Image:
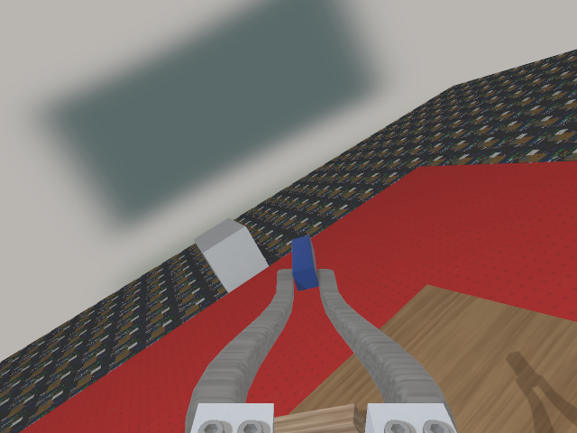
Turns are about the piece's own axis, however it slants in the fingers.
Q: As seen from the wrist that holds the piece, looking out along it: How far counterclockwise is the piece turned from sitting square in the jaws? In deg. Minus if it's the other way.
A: 16
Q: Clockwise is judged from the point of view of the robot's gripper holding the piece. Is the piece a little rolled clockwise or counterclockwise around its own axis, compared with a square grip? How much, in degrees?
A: 16° counterclockwise
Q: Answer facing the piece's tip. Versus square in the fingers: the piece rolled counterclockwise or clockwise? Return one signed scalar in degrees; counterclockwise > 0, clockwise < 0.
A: -16
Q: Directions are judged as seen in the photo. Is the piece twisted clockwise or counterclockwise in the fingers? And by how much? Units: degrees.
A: 16° counterclockwise
